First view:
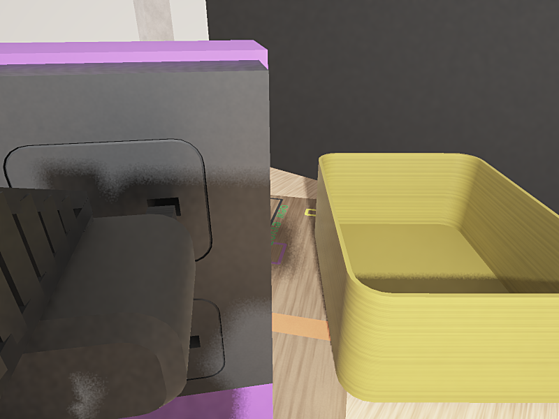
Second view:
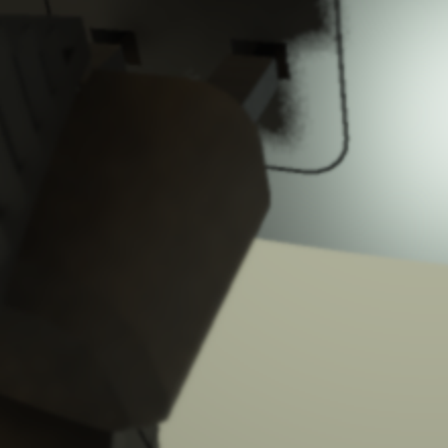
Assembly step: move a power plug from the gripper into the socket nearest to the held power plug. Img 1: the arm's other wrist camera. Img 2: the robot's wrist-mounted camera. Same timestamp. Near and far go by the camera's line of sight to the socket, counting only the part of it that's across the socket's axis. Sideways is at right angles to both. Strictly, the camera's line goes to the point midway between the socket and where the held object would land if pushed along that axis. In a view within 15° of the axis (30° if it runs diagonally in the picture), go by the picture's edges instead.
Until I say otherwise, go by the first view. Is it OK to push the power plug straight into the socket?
Yes. It's lined up and straight, so guide it straight in.

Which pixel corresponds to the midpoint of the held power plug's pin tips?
(115, 215)

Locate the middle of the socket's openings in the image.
(118, 211)

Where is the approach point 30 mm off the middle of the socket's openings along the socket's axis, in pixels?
(78, 292)

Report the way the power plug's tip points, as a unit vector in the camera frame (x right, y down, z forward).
[-0.15, -0.47, 0.87]

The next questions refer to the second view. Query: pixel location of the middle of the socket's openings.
(183, 52)

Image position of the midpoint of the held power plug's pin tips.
(176, 61)

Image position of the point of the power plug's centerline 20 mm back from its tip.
(98, 151)

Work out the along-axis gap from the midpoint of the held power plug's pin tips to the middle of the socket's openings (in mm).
2

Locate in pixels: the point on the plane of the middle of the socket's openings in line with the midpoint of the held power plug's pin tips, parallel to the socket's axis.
(184, 53)

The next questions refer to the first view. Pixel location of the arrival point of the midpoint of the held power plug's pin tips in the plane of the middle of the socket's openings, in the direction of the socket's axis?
(117, 211)
